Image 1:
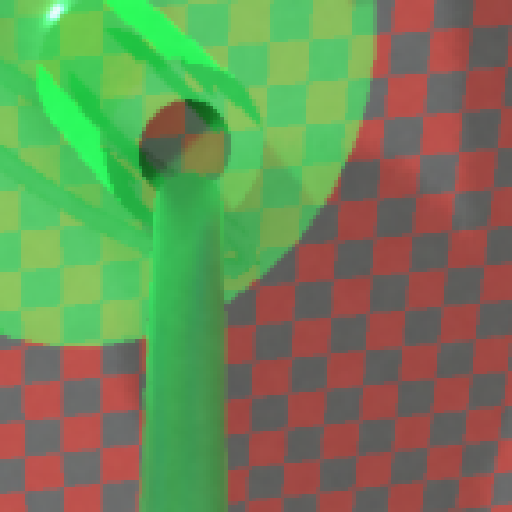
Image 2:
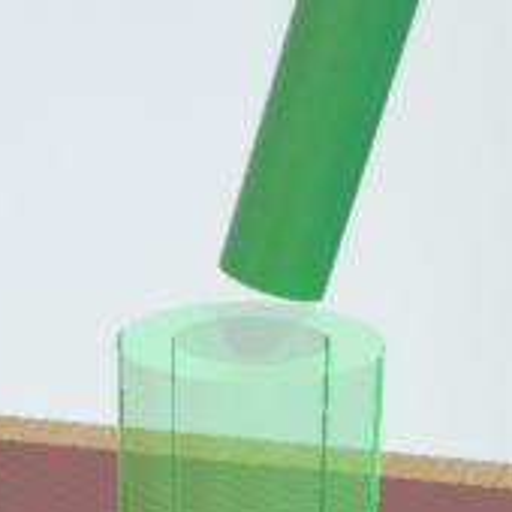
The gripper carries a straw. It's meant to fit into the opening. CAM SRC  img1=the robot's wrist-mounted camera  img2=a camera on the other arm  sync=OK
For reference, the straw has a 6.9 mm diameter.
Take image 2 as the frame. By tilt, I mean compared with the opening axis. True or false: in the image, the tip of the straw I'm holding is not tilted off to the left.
False

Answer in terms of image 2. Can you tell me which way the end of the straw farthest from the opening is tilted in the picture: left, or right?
Right

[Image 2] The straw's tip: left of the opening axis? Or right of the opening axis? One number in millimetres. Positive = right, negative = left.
1.2

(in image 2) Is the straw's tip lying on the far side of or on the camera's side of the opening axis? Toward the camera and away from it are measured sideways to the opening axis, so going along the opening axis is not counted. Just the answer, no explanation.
Far side

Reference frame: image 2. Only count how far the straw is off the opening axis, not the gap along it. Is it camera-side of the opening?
No.

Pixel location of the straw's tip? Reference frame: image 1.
[188, 206]

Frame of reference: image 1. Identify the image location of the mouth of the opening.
[184, 149]

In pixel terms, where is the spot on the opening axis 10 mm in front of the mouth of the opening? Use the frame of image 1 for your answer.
[212, 178]

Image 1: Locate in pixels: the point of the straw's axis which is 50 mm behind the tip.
[184, 419]

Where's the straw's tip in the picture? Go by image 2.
[271, 279]

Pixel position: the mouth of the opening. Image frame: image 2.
[251, 339]

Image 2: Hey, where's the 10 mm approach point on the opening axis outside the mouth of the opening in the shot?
[254, 167]

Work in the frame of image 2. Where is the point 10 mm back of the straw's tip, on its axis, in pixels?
[321, 116]

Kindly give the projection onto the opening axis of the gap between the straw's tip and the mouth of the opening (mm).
2.3 mm

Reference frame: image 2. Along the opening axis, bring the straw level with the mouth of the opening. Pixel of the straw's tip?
[270, 317]

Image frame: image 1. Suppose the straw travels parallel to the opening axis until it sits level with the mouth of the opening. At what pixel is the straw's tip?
[182, 199]
